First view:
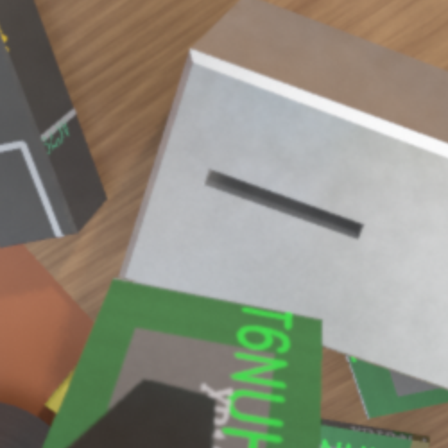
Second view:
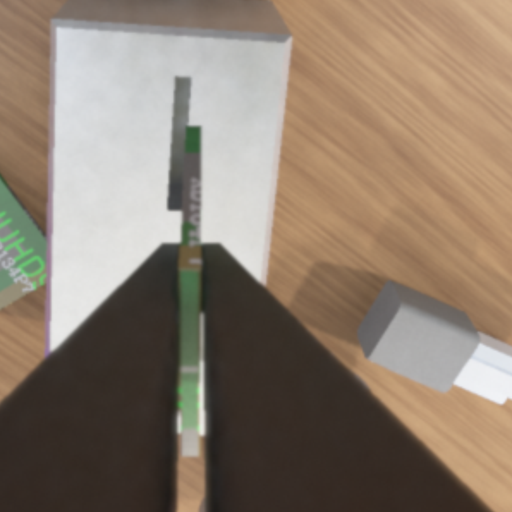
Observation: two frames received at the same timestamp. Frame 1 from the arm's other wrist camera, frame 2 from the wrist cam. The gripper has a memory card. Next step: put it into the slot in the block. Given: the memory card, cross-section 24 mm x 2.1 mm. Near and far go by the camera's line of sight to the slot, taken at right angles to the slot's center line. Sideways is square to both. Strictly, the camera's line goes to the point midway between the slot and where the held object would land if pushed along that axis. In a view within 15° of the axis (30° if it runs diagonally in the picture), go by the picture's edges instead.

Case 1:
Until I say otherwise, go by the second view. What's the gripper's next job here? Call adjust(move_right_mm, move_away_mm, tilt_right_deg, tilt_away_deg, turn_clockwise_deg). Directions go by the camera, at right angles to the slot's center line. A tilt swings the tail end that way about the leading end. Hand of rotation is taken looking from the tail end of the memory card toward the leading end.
adjust(-2.5, 2.6, 1, -7, 4)
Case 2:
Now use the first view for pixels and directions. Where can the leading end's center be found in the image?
(218, 304)
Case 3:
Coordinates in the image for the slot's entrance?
(284, 204)
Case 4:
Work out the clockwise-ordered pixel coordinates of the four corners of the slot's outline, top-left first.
(209, 168), (364, 224), (358, 239), (203, 184)
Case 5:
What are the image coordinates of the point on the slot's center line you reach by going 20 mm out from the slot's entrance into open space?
(257, 274)
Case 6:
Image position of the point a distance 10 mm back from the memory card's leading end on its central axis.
(206, 362)
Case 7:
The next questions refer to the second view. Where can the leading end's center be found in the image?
(193, 204)
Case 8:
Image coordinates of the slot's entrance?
(178, 145)
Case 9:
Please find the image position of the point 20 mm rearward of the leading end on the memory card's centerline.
(191, 295)
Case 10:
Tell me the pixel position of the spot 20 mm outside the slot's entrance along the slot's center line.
(176, 189)
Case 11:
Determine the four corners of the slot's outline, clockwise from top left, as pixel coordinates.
(174, 75), (191, 76), (182, 211), (166, 210)
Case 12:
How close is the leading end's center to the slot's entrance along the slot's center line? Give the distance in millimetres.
32.0 mm
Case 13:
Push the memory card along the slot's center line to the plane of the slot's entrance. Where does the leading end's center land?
(193, 131)
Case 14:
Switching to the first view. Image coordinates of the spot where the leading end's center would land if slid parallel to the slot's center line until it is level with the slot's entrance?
(272, 185)
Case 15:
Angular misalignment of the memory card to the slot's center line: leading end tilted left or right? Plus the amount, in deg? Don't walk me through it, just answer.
left, 8 degrees
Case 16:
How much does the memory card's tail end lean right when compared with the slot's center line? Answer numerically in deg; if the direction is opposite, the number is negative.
+8
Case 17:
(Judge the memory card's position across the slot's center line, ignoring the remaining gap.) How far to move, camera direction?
2.2 mm away from the camera.
